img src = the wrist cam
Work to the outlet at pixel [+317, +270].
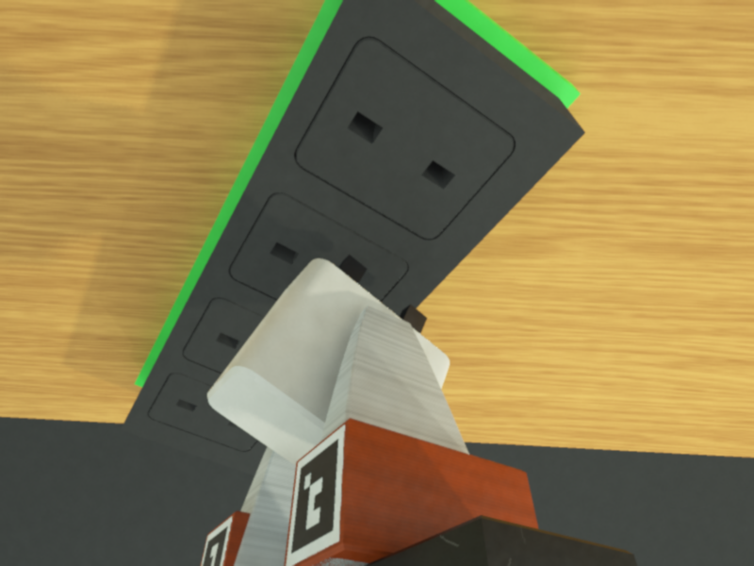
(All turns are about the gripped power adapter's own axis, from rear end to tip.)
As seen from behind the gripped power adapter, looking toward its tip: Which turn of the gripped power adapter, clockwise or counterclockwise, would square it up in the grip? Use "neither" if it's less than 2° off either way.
Counterclockwise
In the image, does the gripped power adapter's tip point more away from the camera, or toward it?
Away
